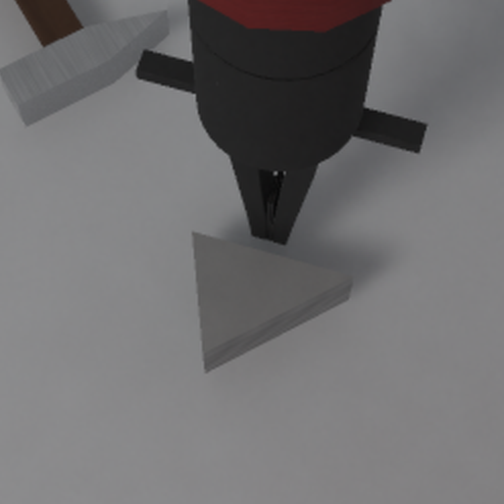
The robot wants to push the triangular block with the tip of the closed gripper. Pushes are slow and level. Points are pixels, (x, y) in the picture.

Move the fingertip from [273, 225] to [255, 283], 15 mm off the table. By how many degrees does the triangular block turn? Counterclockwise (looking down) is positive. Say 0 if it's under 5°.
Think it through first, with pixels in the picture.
In the picture, it goes mostly down.
The center of mass is at [249, 298].
The push's line passes through the center of mass.
Pushing down, through the center of mass, slides it with almost no turn.
Answer: 0
